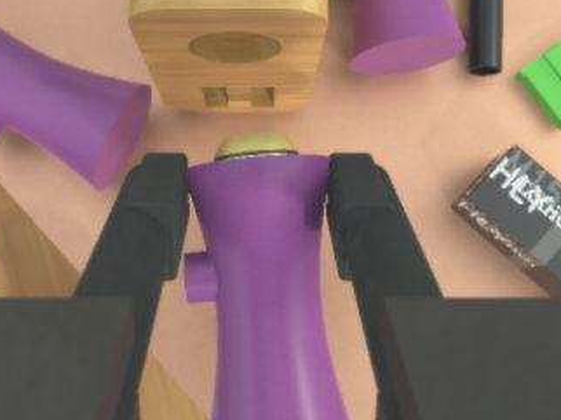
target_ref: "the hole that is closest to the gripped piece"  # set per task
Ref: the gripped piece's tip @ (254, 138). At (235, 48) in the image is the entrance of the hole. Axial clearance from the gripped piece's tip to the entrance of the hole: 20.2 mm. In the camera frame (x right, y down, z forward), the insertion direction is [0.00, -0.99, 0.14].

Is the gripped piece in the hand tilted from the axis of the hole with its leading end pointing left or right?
left
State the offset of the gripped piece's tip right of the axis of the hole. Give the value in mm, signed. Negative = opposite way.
+4.2
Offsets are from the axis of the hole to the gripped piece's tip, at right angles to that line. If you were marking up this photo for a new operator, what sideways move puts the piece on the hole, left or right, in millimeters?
Left, 4.2 mm
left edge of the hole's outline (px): (188, 48)
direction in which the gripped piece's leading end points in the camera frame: [-0.09, -0.99, 0.07]
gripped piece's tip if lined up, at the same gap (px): (234, 140)
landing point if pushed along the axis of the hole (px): (254, 46)
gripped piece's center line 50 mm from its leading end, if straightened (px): (254, 381)
